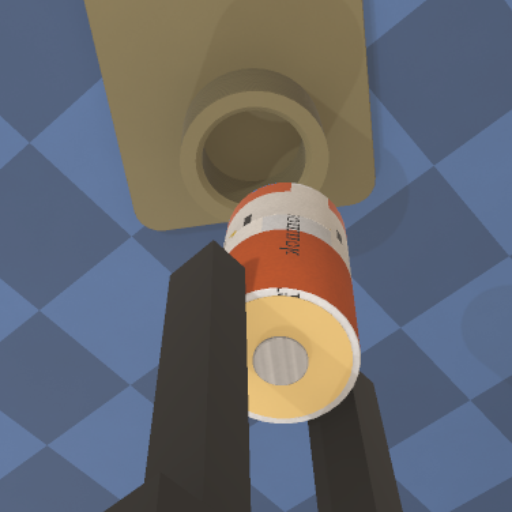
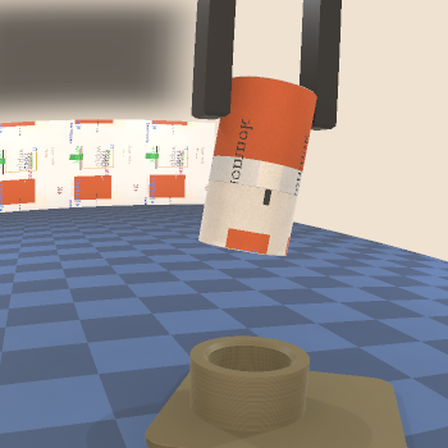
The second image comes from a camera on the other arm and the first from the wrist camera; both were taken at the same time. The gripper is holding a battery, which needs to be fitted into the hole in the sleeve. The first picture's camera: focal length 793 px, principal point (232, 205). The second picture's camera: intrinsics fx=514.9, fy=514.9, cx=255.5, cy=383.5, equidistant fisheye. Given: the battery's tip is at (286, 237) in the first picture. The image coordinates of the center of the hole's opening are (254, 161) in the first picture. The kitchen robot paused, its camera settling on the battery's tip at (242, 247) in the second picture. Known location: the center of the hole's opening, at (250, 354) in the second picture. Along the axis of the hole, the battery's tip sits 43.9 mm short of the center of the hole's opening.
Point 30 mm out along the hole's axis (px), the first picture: (257, 205)
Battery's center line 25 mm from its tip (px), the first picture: (284, 279)
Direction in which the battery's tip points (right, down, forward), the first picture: [0.08, -0.38, 0.92]
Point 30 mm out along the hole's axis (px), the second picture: (253, 281)
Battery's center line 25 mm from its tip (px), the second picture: (254, 181)
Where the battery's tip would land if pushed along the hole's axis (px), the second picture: (237, 359)
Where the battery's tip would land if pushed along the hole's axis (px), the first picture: (276, 169)

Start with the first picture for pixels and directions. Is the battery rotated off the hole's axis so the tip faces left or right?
Right

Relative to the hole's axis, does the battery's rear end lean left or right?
Left

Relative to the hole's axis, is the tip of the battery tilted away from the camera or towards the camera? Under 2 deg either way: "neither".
Away

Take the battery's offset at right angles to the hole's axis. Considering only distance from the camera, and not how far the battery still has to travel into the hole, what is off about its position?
It is too far from the camera

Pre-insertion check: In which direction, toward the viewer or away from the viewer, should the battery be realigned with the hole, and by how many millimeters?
Toward the viewer, 3.7 mm
